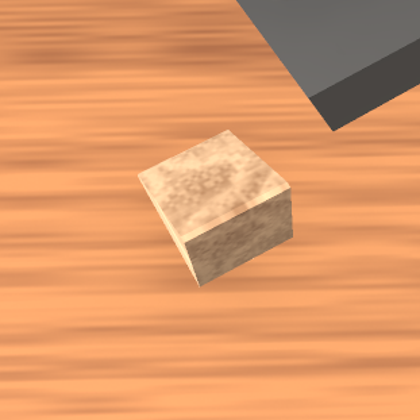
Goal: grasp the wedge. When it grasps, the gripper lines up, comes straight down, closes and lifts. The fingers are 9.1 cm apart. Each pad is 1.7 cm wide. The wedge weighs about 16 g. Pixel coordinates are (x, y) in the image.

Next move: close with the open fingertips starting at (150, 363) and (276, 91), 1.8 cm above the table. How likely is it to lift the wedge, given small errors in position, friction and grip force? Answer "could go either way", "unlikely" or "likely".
could go either way
